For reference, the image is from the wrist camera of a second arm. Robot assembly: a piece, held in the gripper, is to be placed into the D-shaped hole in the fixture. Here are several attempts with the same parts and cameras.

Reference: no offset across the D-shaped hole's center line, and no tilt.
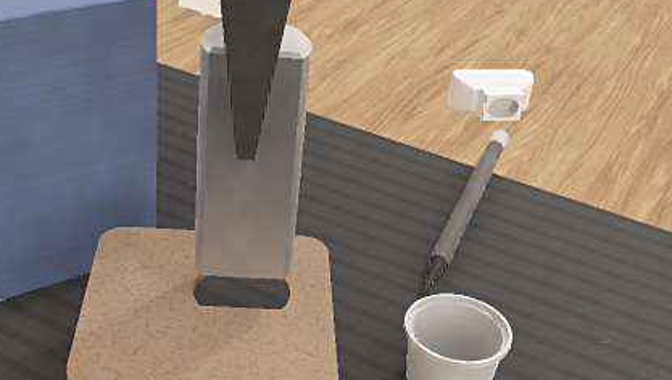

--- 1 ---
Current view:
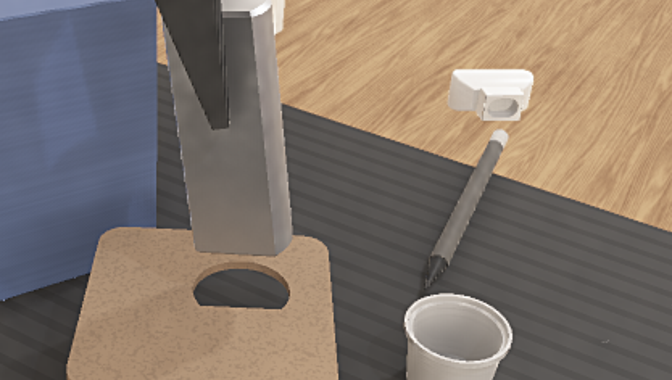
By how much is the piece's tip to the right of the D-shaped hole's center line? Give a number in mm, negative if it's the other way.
-0.2
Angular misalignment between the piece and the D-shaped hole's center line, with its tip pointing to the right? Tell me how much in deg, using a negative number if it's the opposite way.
8.8
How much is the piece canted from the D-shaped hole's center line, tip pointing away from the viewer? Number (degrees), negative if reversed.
-4.7
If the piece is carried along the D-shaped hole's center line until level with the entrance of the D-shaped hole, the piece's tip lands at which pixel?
[241, 290]
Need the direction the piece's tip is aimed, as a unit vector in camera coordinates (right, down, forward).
[0.08, 0.88, 0.46]

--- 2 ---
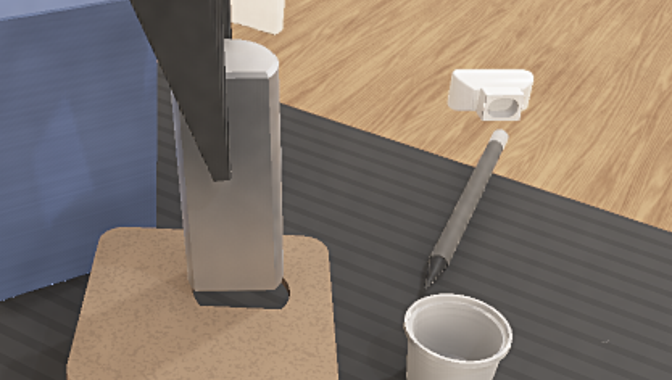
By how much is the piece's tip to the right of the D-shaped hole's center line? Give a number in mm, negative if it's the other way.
-1.9
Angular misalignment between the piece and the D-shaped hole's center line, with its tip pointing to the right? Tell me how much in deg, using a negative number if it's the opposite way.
5.1
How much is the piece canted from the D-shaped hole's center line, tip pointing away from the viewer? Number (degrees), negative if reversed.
1.3
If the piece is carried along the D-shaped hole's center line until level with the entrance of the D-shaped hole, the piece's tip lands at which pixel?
[235, 283]
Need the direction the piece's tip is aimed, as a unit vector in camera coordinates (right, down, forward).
[0.01, 0.83, 0.55]

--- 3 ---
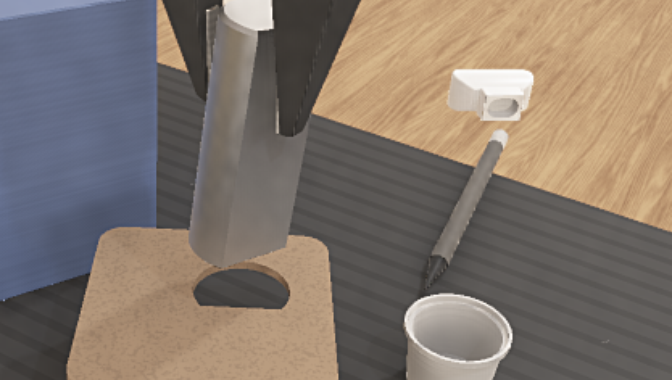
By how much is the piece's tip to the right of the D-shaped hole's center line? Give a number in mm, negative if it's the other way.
-2.1
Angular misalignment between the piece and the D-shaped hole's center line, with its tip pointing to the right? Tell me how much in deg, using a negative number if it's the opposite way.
-5.0
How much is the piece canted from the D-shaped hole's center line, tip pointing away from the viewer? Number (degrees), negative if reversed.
-2.2
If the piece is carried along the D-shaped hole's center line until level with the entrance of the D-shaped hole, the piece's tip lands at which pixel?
[234, 287]
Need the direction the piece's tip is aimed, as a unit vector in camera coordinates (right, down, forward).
[-0.17, 0.85, 0.49]

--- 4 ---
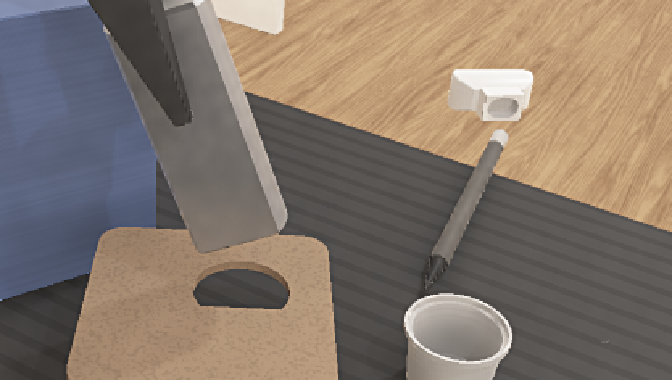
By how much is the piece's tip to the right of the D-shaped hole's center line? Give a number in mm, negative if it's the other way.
-0.9
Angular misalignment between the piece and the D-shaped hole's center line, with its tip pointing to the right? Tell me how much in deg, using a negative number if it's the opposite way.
21.3
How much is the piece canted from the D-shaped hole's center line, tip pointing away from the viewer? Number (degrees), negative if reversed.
-2.9
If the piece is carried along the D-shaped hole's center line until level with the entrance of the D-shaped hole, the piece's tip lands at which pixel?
[238, 284]
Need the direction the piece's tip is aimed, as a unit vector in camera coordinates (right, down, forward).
[0.29, 0.83, 0.47]

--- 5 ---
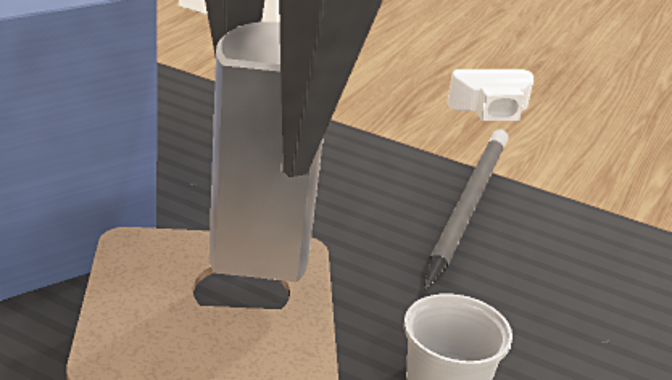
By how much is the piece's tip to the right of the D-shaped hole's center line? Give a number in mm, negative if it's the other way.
4.3
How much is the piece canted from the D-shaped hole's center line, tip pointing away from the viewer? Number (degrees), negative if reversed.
7.2
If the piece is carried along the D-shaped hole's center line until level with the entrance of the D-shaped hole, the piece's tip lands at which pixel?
[256, 296]
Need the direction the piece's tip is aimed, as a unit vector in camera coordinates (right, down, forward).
[-0.08, 0.77, 0.64]

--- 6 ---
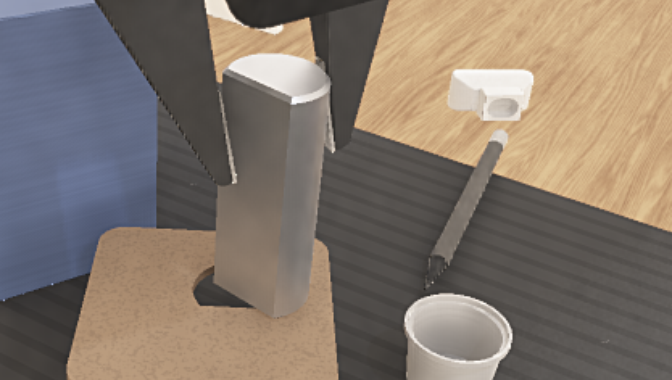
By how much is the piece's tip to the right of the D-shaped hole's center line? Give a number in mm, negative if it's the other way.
5.7
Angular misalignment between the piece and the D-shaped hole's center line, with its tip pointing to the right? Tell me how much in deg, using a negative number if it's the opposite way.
0.0
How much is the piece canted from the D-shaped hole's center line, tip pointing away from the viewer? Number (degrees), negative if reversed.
0.0
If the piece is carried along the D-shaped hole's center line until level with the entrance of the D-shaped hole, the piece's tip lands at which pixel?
[260, 291]
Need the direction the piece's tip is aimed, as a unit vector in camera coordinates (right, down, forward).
[-0.08, 0.84, 0.53]
